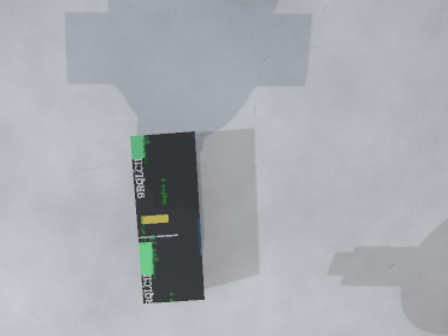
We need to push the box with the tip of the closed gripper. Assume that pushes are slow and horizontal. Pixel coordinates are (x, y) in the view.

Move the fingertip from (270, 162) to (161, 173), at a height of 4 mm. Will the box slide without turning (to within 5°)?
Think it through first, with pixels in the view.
In the view, it goes mostly left.
The center of mass is at (168, 222).
The push's line passes above the center of mass.
Pushing left, above the center of mass, turns it counterclockwise.
Answer: No
